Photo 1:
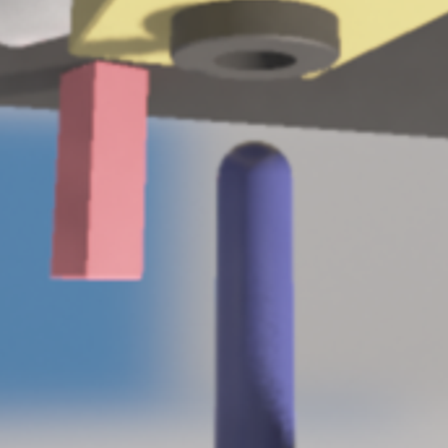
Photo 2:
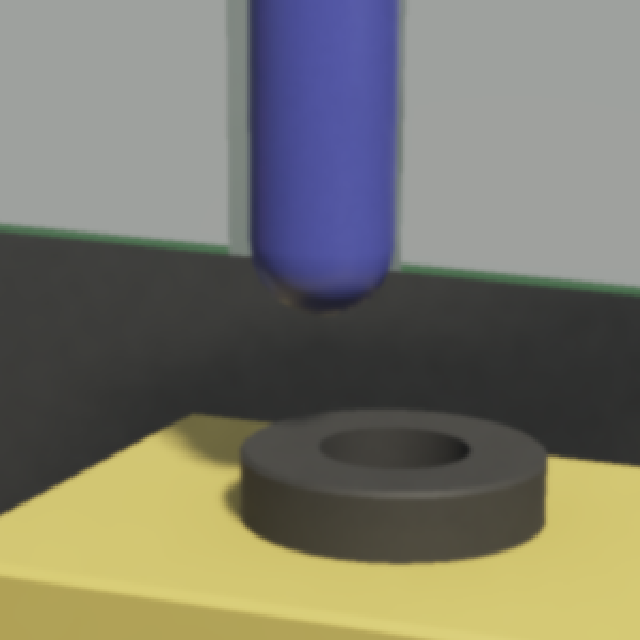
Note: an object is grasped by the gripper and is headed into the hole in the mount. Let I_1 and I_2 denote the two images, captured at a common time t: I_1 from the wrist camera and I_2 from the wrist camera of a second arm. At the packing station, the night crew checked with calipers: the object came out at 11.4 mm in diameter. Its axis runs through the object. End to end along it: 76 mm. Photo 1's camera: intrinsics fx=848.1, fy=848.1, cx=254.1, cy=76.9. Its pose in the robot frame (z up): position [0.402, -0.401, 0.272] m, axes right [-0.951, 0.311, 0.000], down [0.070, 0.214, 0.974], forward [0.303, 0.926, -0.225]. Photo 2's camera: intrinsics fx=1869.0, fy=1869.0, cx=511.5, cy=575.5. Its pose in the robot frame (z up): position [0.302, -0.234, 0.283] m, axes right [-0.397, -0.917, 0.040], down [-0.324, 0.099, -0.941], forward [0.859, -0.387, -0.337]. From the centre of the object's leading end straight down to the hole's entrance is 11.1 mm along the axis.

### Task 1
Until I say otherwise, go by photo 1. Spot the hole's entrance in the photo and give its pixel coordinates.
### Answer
(255, 60)
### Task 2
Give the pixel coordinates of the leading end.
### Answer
(254, 141)
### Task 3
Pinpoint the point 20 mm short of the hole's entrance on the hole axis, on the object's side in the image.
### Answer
(255, 197)
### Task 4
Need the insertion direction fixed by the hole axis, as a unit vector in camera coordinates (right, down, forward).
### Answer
[0.00, -0.97, 0.23]
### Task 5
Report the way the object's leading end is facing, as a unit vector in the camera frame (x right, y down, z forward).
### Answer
[0.00, -0.97, 0.23]
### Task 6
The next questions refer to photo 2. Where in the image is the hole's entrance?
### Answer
(394, 447)
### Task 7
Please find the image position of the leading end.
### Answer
(321, 312)
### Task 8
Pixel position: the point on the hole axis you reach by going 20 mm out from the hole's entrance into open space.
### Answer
(399, 201)
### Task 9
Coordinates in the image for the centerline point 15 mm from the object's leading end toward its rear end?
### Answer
(322, 119)
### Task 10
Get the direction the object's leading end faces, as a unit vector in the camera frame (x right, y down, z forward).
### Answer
[-0.04, 0.94, 0.34]
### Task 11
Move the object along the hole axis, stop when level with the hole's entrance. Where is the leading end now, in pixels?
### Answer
(320, 446)
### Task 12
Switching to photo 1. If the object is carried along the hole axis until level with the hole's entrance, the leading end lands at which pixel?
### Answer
(254, 70)
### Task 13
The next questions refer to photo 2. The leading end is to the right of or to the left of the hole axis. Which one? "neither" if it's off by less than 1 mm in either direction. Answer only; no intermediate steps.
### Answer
Left
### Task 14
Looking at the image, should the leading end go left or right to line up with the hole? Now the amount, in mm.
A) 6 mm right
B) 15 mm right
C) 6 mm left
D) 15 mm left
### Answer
A
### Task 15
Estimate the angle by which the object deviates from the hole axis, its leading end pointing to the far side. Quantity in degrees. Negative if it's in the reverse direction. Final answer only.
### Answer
0.0
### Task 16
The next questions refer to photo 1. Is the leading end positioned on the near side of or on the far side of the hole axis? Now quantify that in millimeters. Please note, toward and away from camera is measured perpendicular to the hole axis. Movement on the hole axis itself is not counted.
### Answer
6 mm to the far side
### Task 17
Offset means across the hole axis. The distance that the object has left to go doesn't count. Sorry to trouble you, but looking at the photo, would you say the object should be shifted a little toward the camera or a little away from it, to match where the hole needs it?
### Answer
toward
